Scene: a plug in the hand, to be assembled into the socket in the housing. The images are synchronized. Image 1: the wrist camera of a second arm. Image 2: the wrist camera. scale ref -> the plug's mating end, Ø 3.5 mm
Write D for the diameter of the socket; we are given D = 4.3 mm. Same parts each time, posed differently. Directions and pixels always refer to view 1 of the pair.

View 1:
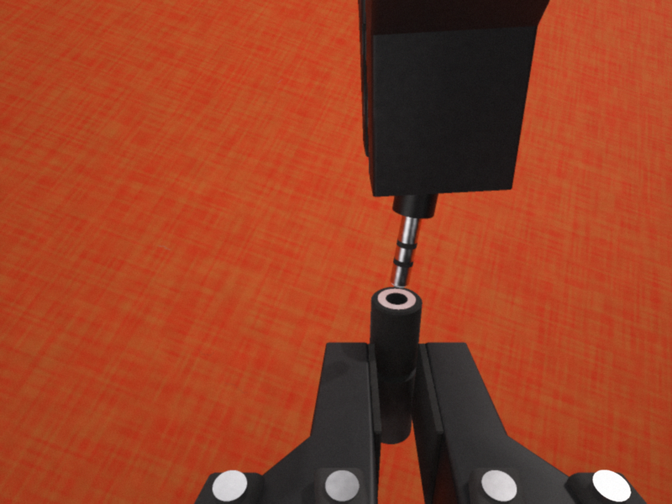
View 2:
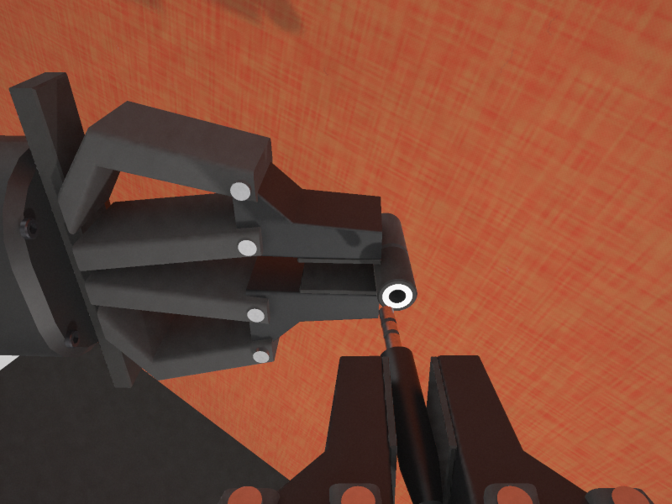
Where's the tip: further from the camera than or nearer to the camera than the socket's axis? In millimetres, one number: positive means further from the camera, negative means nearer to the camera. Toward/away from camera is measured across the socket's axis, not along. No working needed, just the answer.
-3
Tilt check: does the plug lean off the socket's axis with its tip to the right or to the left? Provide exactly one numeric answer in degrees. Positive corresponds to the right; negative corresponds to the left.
-7

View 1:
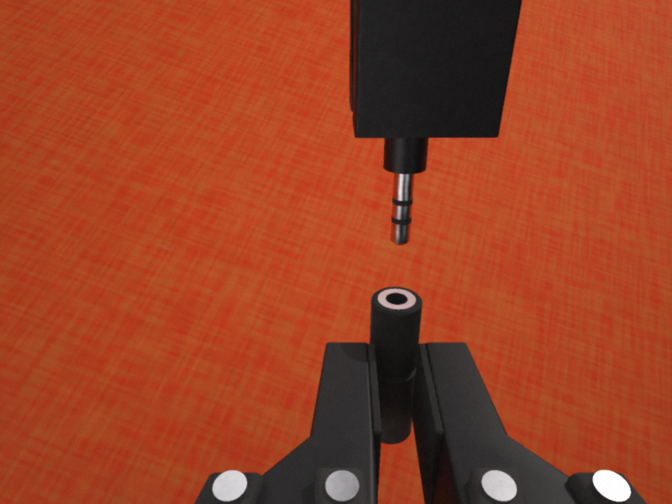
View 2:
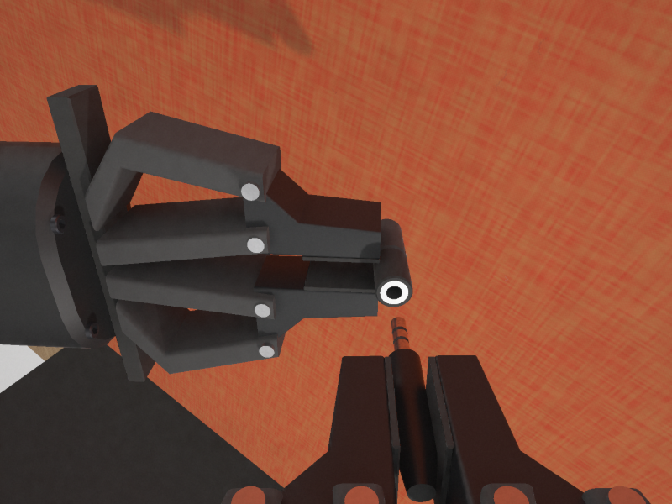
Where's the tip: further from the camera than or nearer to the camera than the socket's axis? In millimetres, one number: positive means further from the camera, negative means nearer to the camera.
0
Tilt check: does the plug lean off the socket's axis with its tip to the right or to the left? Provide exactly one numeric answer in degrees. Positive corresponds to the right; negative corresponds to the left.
0

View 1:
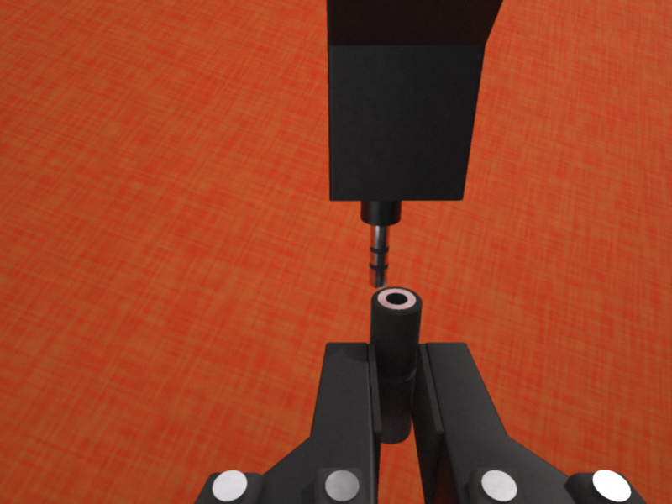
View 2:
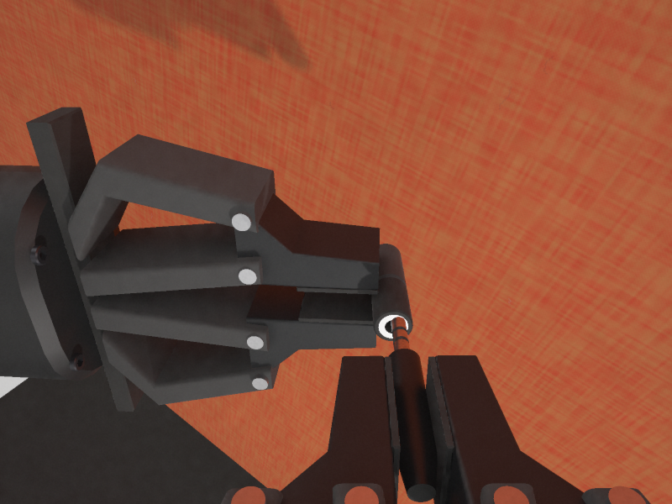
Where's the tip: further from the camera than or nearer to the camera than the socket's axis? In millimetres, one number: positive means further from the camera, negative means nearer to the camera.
0
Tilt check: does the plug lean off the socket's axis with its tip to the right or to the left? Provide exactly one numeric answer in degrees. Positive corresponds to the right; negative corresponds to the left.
0

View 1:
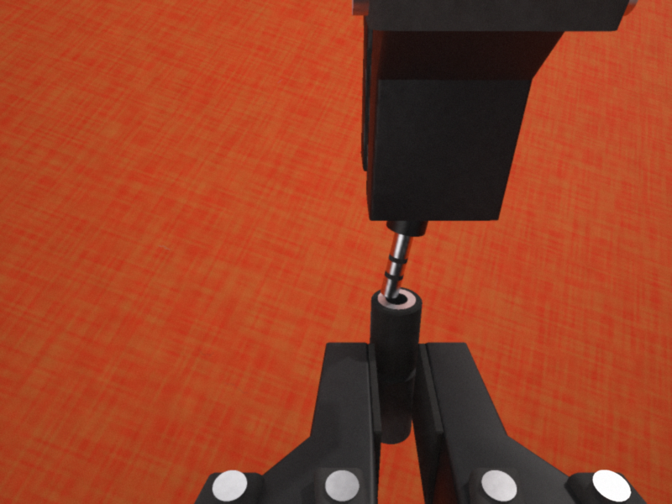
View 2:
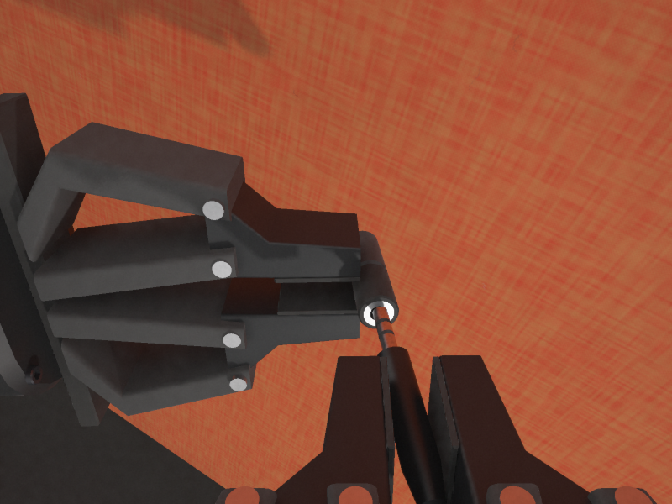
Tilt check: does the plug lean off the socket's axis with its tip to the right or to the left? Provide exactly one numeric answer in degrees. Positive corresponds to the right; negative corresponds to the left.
-10
